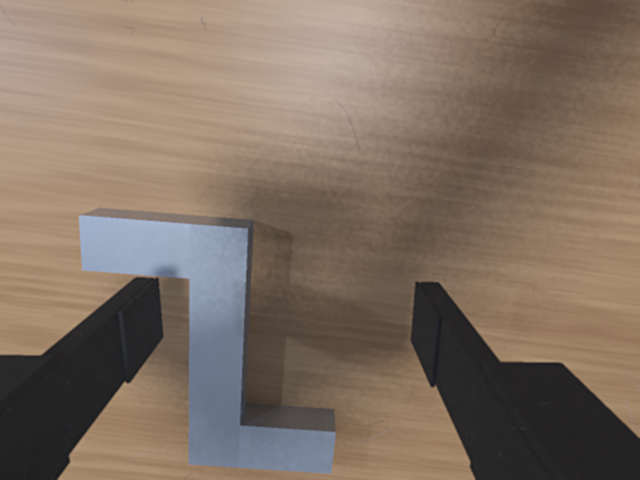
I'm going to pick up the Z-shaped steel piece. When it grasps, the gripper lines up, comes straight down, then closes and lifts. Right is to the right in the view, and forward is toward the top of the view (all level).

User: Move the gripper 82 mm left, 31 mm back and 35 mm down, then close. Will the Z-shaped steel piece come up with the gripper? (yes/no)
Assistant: no
